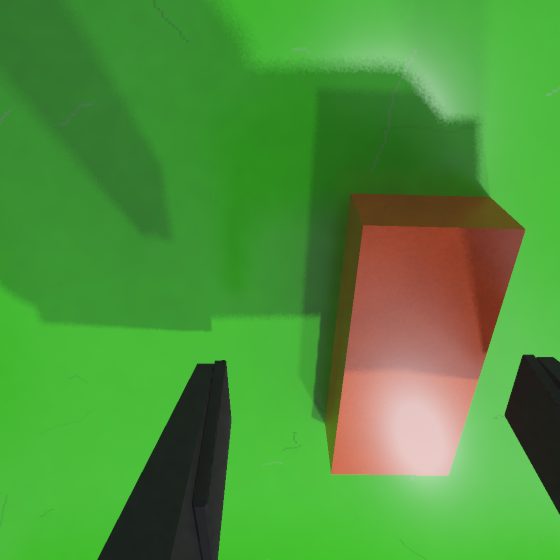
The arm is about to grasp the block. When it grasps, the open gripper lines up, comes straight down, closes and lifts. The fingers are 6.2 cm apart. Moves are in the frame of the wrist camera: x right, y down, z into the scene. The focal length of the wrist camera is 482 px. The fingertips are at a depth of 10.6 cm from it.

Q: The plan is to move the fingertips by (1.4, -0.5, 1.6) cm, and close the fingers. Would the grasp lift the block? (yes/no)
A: yes

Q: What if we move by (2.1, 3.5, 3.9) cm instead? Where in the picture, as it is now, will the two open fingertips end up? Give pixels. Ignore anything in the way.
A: (311, 478) and (517, 474)

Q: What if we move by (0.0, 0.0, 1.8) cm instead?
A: (236, 374) and (478, 370)
